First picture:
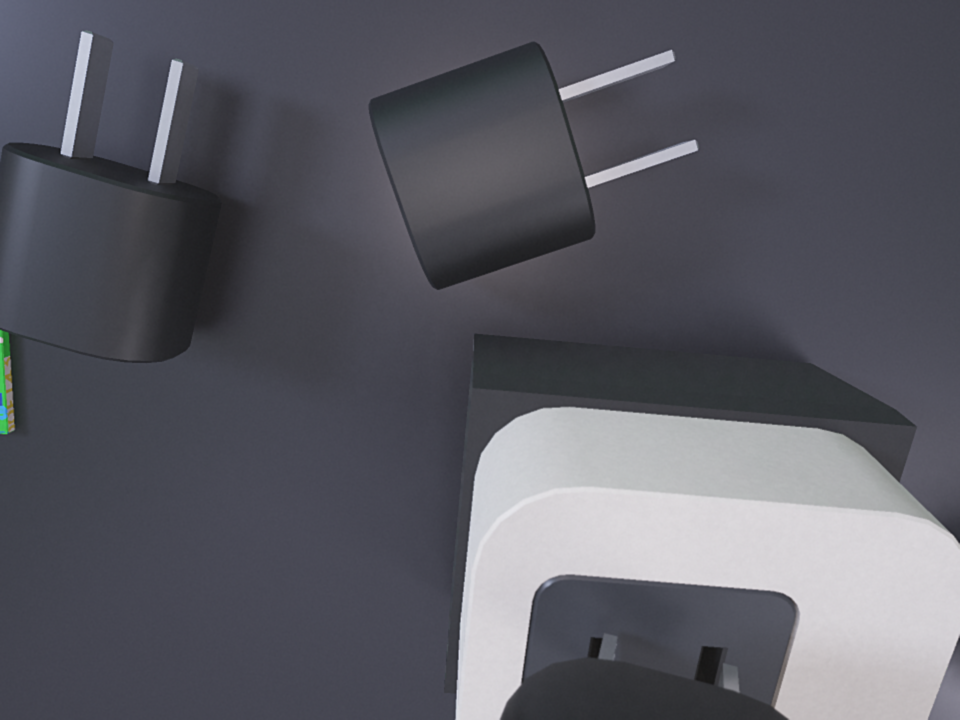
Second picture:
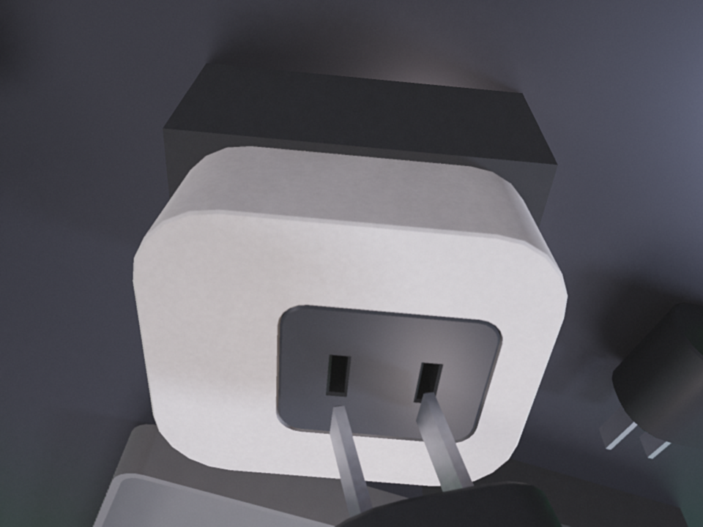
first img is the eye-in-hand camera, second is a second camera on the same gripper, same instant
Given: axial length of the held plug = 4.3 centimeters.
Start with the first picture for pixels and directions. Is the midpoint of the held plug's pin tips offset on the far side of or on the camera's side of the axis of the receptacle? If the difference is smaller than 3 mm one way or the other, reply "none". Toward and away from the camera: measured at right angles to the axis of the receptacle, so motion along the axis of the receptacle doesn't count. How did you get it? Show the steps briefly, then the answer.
The first picture: tip at (664, 673), receptacle at (653, 669)
The second picture: tip at (380, 411), receptacle at (383, 380)
Let g be the gap along the axis, d the offset away from the first picture's camera, and s the offset to the right in the first picture
s ≈ 1.1 mm
In the first picture it looks 0.6 mm out along the axis: 0.69 g + 0.72 d - 0.01 s = 0.6
In the second picture it looks 4.2 mm out along the axis: 0.7 g - 0.69 d + 0.18 s = 4.2
Solving: g = 3.4 mm, d = -2.4 mm
=> none
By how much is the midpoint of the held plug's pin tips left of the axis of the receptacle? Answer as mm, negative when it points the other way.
-1.1
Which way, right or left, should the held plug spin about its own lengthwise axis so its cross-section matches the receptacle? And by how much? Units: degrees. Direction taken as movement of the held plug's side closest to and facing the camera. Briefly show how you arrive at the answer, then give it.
Across its tip, its midline runs from (600, 656) to (731, 690)
Matched to the receptacle, that would run from (600, 656) to (731, 690)
So it's rolled about 0°
=> 0 deg
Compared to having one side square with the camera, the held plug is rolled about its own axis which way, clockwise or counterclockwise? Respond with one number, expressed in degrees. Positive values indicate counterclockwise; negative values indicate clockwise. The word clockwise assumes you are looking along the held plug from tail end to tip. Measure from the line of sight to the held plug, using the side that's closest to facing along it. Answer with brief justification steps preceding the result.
Across its tip, its midline runs from (600, 656) to (731, 690)
Square to the camera, that would run from (600, 661) to (732, 685)
So it's rolled about 5° clockwise
=> -5
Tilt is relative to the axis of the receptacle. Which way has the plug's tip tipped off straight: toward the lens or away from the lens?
Away from the lens, by 13°.
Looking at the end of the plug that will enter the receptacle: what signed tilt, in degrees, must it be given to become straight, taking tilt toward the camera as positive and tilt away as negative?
13°
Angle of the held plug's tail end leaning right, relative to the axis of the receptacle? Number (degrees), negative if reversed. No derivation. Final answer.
-12
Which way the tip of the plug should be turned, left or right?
It should be turned to the left.
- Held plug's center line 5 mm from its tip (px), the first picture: (662, 700)
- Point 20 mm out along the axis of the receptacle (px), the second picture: (386, 508)
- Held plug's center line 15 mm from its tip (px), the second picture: (416, 516)
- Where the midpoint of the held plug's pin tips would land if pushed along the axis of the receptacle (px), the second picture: (380, 393)
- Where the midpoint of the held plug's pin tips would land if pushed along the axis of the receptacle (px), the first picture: (658, 651)
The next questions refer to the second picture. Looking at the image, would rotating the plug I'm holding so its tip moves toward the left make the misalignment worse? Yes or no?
Yes
